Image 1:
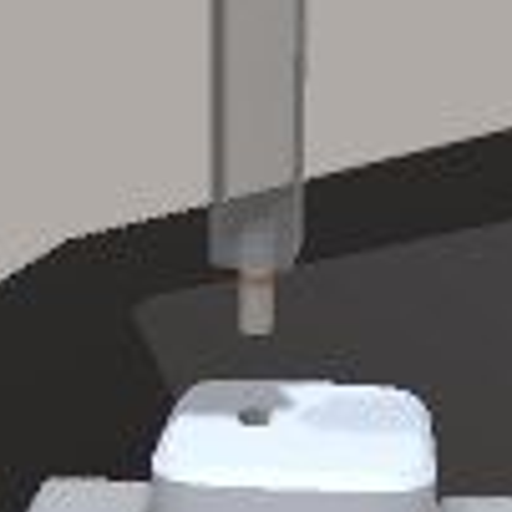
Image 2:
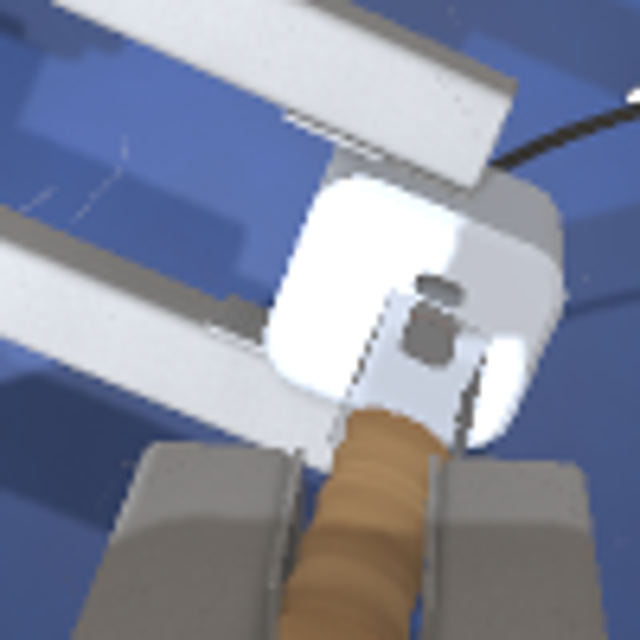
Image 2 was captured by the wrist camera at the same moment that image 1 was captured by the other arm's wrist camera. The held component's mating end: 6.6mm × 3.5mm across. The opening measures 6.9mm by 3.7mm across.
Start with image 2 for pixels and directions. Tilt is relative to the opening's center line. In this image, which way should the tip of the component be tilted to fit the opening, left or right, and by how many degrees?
Left, 3 degrees

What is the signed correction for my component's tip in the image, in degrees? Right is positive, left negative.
-3°

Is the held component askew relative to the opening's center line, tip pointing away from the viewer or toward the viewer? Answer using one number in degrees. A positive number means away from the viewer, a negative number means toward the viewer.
1

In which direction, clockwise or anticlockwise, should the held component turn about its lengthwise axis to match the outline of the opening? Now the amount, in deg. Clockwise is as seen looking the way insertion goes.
Unclear from this view: probably between 19° clockwise and 11° anticlockwise. A closer look or another angle would help.

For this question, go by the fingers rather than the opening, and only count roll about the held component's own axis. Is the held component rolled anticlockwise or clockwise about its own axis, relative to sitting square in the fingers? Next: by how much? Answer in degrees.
Unclear from this view: probably between 30° clockwise and 1° clockwise. I'd look again from closer, or from another side.
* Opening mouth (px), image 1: (255, 416)
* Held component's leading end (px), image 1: (257, 325)
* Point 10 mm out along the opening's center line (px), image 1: (256, 331)
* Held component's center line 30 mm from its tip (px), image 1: (259, 44)
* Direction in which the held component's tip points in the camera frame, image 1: [-0.07, 0.90, 0.44]
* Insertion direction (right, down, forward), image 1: [-0.07, 0.92, 0.39]
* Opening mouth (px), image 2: (439, 291)
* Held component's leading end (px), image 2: (435, 319)
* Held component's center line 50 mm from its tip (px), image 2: (386, 480)
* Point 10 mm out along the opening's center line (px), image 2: (435, 317)
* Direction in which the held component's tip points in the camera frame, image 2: [0.02, -0.46, 0.89]
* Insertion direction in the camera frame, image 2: [-0.02, -0.47, 0.88]
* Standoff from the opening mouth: 11 mm
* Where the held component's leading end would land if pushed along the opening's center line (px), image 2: (439, 291)
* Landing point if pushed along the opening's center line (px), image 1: (255, 416)

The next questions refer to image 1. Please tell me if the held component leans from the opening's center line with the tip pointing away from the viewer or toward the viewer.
Away
